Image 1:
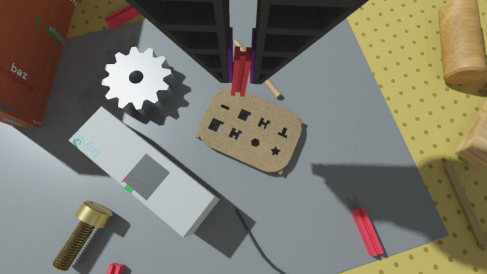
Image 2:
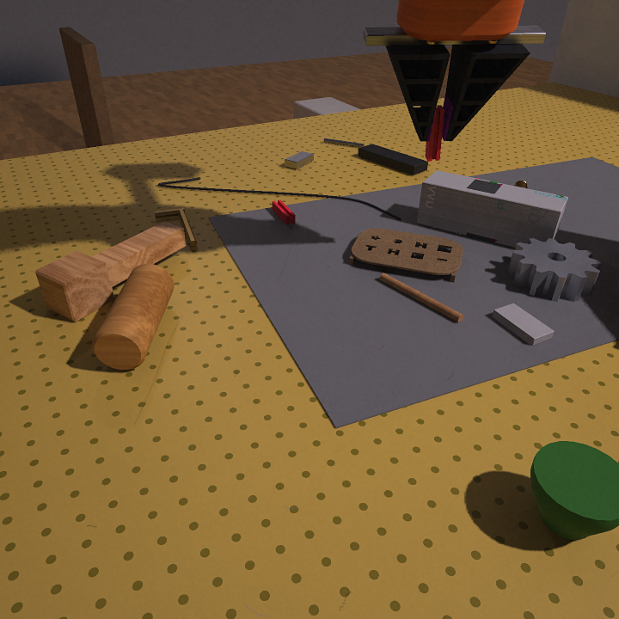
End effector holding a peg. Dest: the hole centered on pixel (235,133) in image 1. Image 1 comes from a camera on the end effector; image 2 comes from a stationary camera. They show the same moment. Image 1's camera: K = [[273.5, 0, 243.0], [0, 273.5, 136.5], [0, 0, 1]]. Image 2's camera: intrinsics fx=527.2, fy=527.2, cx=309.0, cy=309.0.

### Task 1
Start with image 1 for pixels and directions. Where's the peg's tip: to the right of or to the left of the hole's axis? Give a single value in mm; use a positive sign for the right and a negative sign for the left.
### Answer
+3.8
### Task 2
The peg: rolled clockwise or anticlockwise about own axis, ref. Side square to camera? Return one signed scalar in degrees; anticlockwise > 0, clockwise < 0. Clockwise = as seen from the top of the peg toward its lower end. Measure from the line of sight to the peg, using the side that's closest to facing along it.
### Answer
+5
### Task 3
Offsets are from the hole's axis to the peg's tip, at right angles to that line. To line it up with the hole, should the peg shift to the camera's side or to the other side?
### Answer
the camera's side
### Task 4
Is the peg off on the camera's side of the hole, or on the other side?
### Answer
the other side
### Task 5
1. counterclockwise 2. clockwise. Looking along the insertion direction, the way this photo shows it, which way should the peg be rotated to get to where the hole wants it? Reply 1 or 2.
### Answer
2
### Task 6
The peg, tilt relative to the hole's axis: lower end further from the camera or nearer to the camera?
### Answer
nearer
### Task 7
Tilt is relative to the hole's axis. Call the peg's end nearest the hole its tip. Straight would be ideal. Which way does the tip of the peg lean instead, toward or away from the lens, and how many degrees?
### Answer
Toward the lens, 4°
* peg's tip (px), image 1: [237, 90]
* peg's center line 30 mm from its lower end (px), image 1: [242, 58]
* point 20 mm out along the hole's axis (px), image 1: [234, 126]
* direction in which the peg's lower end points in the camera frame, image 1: [-0.09, 0.34, 0.94]
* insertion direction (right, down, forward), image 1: [0.00, 0.27, 0.96]
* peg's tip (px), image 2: [432, 158]
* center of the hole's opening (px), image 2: [420, 244]
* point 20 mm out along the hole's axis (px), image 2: [424, 220]
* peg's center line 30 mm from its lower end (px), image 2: [436, 113]
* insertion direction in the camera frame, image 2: [-0.01, 0.82, 0.57]
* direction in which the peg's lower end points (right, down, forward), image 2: [0.07, 0.77, 0.64]
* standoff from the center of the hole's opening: 68.9 mm
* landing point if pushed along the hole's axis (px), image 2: [419, 249]
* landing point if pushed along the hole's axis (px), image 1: [239, 126]
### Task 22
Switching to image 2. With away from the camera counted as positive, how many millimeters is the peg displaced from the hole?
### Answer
-7.2 mm
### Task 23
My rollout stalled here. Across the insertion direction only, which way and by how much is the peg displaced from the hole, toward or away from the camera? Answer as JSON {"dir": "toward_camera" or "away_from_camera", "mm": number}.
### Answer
{"dir": "toward_camera", "mm": 7.2}
